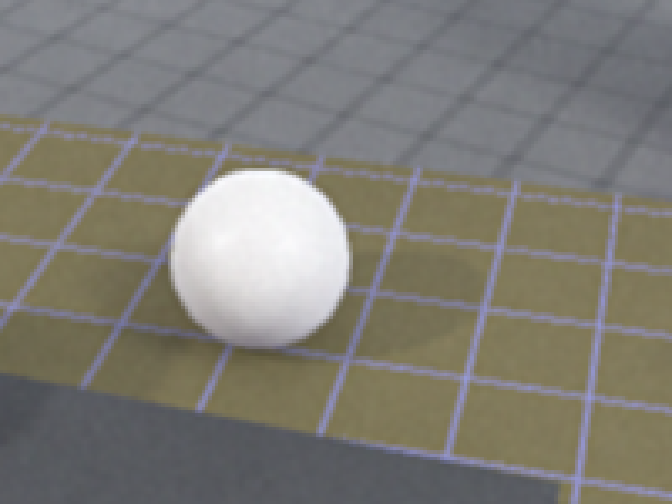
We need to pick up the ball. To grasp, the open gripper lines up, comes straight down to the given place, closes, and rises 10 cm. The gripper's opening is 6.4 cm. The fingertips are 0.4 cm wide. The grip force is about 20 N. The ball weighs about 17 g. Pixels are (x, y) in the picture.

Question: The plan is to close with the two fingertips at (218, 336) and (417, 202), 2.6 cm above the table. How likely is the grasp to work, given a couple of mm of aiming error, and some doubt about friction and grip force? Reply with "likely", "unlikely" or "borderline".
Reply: unlikely
